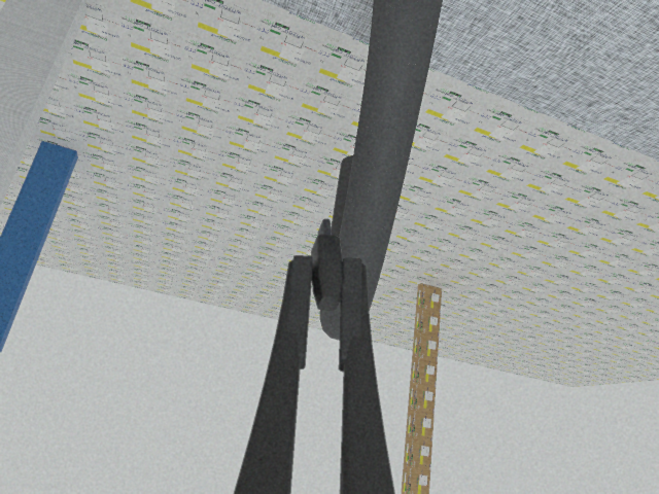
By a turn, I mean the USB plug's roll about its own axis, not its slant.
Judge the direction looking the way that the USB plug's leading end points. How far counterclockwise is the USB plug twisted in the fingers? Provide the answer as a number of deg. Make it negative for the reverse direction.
-13
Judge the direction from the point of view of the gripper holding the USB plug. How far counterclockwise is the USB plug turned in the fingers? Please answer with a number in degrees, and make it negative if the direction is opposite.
-13
